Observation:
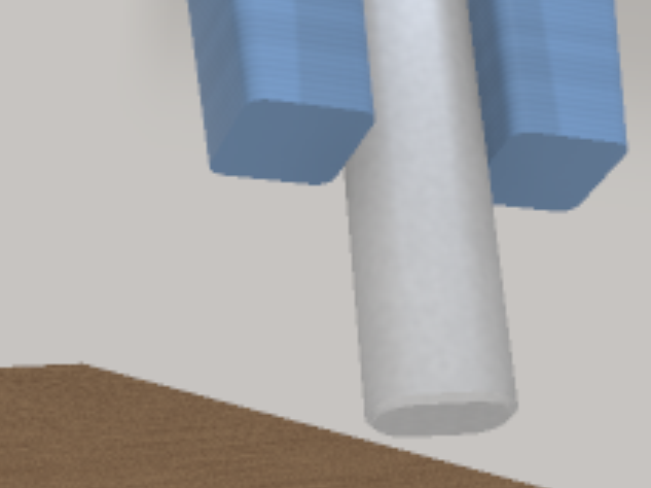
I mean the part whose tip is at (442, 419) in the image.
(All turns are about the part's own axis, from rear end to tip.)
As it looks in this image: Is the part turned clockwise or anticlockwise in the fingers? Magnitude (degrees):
16.7° anticlockwise

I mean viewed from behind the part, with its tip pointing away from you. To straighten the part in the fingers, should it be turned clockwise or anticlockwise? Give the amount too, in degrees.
16.7° anticlockwise

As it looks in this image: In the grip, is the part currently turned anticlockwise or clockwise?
anticlockwise

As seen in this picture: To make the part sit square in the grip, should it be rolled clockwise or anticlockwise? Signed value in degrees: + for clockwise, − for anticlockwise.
16.7
